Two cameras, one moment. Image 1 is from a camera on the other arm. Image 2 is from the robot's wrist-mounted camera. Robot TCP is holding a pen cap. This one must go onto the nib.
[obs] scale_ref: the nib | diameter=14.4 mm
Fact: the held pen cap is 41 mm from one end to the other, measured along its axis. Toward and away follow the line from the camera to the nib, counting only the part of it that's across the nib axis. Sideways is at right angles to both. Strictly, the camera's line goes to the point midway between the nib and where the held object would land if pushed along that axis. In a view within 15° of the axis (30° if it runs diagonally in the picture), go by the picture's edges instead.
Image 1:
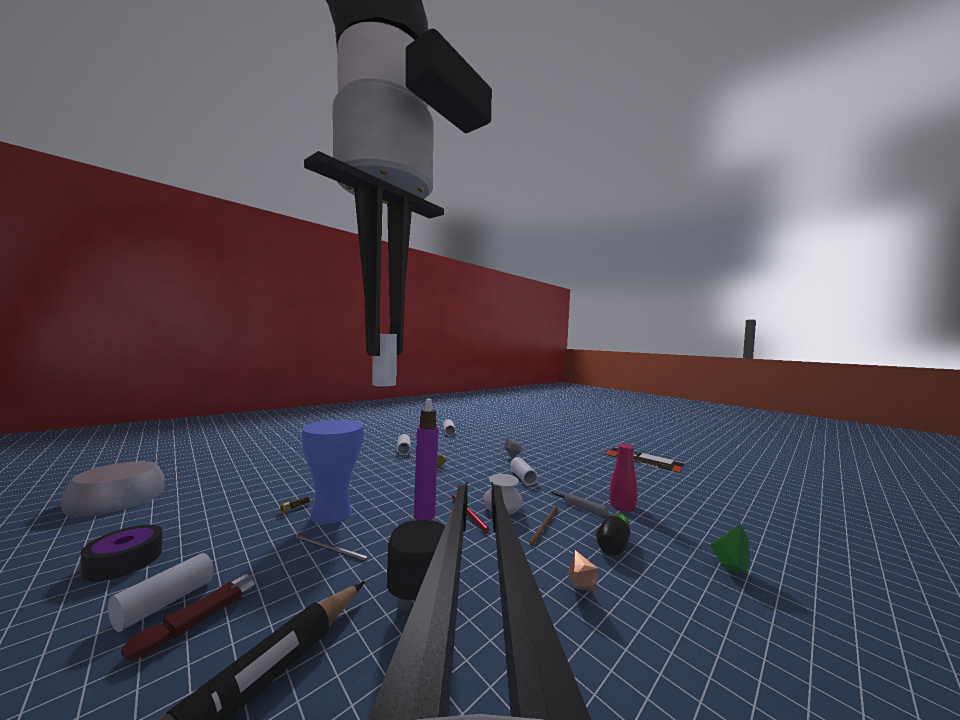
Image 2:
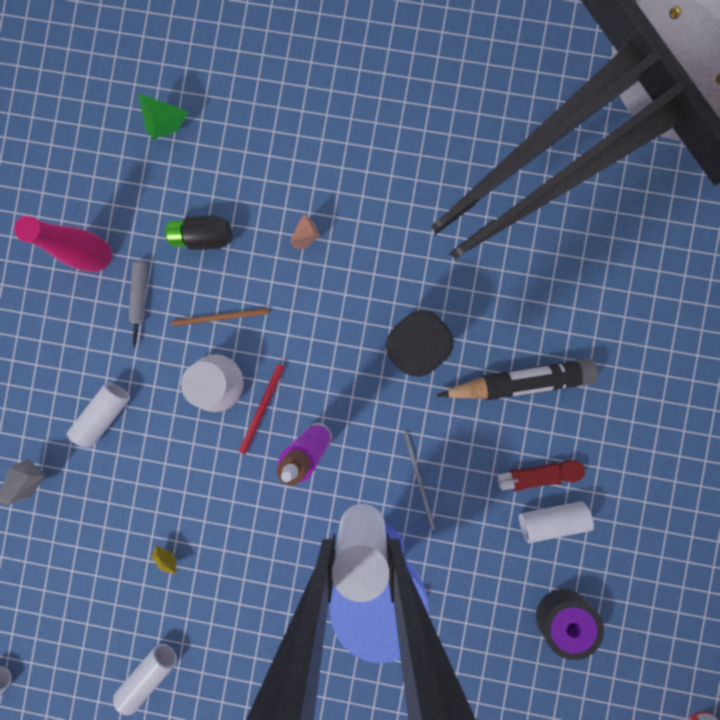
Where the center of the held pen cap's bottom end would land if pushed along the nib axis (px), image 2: (363, 515)
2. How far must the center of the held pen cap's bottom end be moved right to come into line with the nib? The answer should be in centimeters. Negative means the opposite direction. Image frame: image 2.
-3.76
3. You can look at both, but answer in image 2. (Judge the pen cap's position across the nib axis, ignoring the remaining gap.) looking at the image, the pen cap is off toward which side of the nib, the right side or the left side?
the right side
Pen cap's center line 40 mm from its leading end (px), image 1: (384, 334)
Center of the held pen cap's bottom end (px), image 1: (384, 384)
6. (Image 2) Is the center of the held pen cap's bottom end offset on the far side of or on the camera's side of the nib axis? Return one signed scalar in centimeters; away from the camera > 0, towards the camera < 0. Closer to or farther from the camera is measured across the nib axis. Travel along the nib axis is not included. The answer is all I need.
0.30
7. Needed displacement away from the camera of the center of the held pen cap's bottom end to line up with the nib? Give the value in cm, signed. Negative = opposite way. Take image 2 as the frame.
-0.30
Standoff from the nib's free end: 1.30 cm
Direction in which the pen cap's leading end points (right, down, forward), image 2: [0.02, -0.01, 1.00]
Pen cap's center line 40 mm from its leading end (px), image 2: (360, 572)
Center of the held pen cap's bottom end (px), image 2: (362, 525)
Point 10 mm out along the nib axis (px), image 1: (429, 387)
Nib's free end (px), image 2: (286, 476)
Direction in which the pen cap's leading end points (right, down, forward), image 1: [-0.02, 1.00, 0.04]
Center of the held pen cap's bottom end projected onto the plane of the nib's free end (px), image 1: (383, 401)
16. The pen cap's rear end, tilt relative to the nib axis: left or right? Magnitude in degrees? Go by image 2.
Right, 1°
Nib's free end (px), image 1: (428, 399)
